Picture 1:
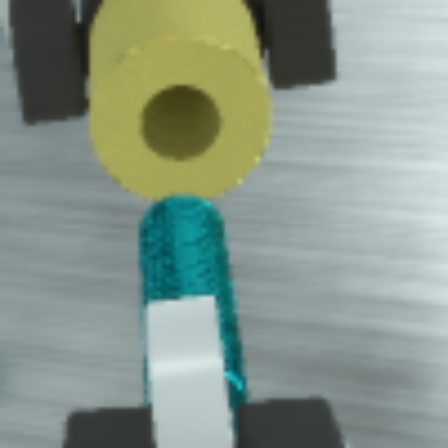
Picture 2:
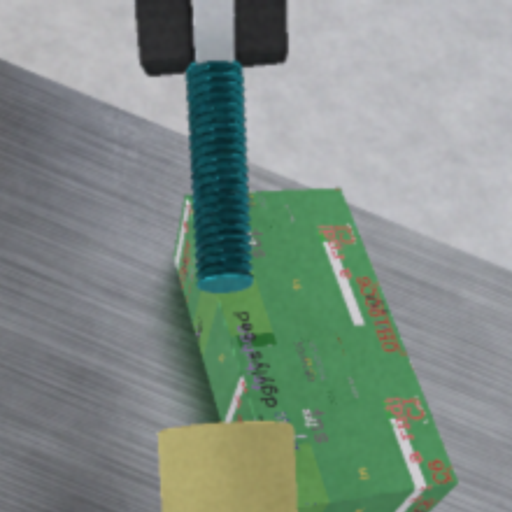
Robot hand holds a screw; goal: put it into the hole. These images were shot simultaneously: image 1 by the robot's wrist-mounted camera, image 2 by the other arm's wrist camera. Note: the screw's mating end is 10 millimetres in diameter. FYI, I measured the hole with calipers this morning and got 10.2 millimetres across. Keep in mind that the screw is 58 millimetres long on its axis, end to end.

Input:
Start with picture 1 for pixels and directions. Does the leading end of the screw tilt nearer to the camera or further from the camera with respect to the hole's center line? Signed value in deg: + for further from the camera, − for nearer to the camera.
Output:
0
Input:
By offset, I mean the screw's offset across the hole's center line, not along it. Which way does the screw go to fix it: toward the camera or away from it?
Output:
Toward the camera, 2 mm.
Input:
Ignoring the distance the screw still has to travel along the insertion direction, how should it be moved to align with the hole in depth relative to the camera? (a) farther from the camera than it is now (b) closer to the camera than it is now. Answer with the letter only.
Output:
b
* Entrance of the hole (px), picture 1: [180, 123]
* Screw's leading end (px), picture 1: [181, 231]
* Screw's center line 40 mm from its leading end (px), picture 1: [200, 440]
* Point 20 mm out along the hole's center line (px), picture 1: [187, 197]
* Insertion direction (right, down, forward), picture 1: [-0.02, -0.57, 0.82]
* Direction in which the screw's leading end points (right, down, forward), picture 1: [-0.02, -0.57, 0.82]
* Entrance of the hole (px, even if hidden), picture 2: [225, 428]
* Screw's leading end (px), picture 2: [225, 286]
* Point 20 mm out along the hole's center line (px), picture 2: [219, 308]
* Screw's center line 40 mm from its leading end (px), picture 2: [212, 39]
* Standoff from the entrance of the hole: 24 mm
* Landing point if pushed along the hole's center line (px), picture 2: [232, 429]
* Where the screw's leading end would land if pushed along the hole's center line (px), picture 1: [172, 139]
